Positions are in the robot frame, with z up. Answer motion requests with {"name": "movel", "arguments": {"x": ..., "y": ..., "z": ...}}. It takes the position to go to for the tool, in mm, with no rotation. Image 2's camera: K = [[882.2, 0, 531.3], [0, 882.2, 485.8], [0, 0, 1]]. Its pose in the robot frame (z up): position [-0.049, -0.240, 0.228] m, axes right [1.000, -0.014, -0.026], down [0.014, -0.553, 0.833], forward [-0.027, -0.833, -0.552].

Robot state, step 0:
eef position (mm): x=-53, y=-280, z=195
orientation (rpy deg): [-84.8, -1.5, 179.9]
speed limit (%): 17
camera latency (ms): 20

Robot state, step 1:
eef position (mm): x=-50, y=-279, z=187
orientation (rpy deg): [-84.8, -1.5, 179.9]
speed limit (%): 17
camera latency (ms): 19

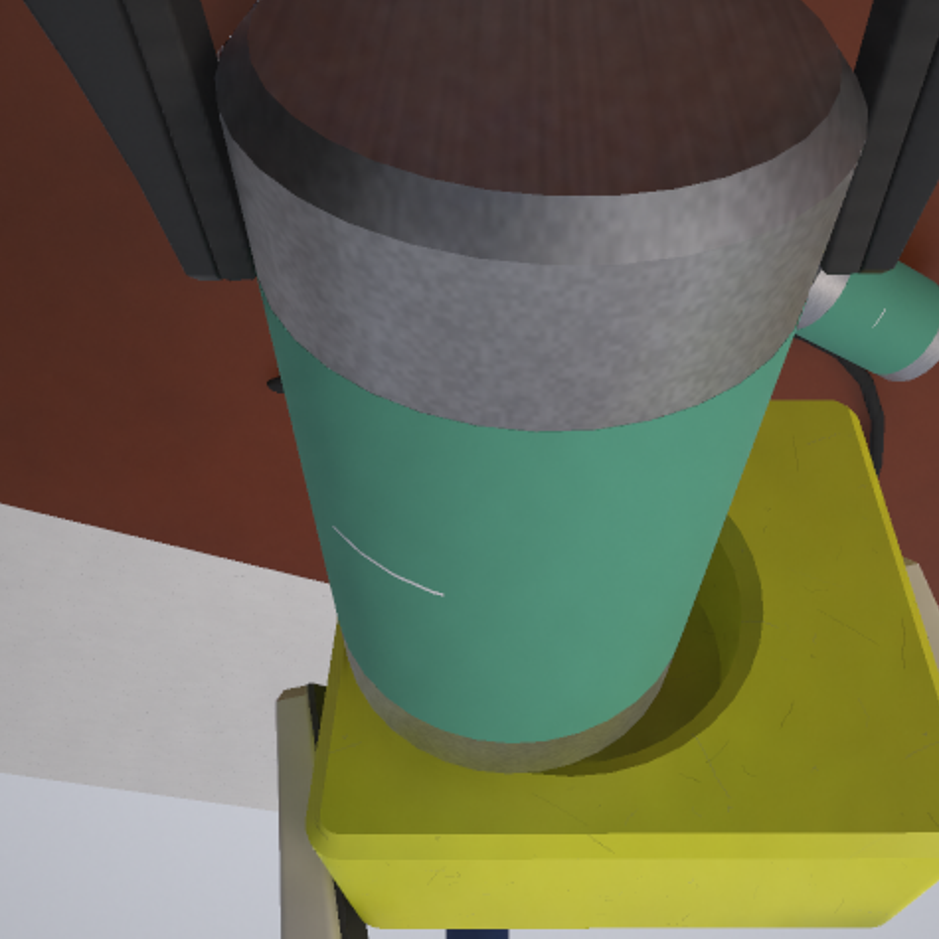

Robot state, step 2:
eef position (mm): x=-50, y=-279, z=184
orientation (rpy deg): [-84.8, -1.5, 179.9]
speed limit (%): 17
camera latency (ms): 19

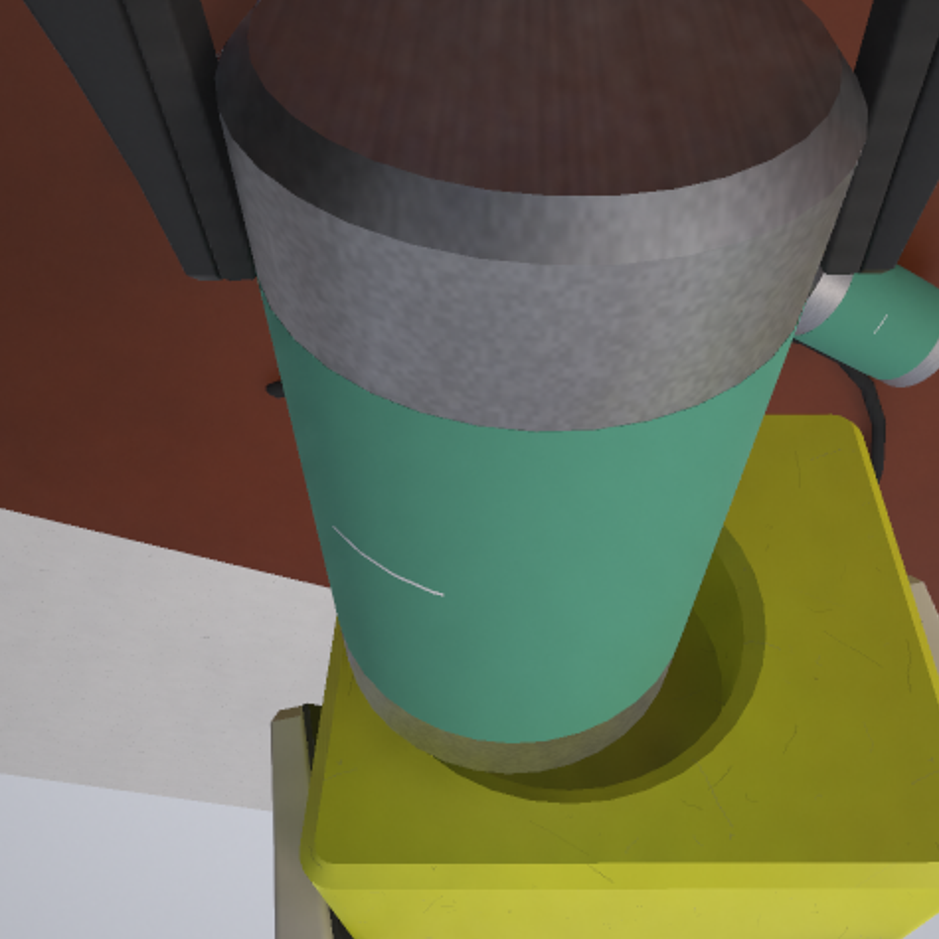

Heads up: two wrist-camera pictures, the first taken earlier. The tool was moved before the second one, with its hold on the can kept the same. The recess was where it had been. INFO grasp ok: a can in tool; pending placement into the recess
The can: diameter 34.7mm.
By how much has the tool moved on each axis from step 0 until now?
x=3, y=1, z=-11
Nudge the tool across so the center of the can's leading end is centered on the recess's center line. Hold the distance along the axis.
{"name": "movel", "arguments": {"x": -44, "y": -279, "z": 181}}
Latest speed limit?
17%
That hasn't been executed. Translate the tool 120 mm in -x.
{"name": "movel", "arguments": {"x": -170, "y": -279, "z": 184}}
